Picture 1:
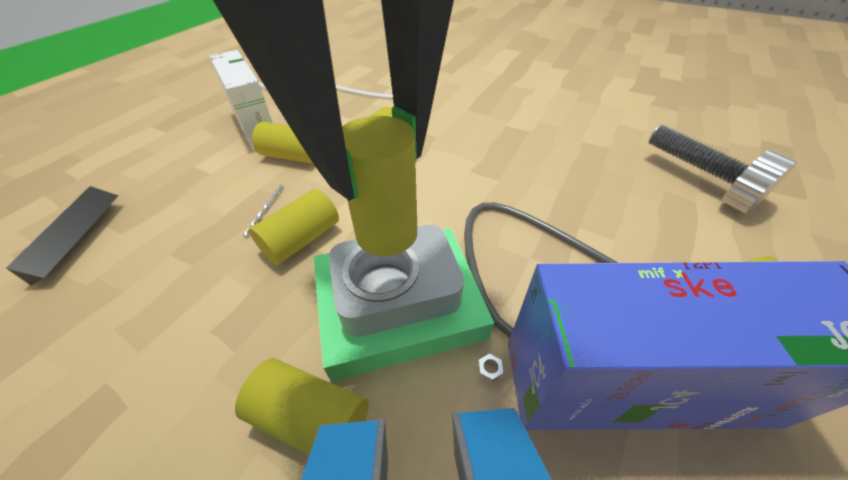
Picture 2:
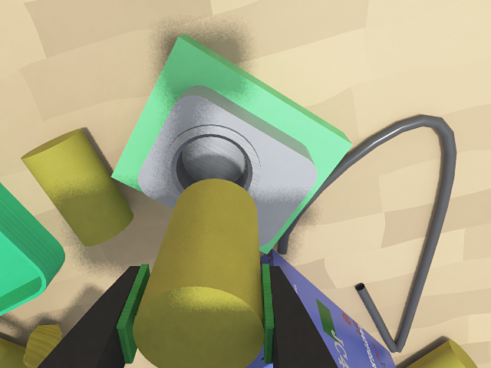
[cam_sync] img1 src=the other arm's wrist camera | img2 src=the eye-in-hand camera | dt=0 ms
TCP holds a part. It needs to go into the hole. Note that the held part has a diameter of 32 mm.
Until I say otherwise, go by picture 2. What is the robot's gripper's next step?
Shift the part 4.8 mm left and 3.8 mm to the near side. Then push it straight in.
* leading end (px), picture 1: (386, 232)
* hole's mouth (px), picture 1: (380, 267)
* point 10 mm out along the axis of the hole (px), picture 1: (378, 256)
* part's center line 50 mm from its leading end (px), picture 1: (376, 149)
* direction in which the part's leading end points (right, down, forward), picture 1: [0.01, 0.67, 0.74]
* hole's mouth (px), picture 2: (211, 173)
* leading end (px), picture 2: (215, 216)
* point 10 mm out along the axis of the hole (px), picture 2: (209, 182)
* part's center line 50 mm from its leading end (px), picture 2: (201, 317)
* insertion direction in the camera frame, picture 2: [0.00, -0.45, 0.90]
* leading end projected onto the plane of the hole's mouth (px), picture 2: (220, 182)
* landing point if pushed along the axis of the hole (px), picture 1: (391, 267)
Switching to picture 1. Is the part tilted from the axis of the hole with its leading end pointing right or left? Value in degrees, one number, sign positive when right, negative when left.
0
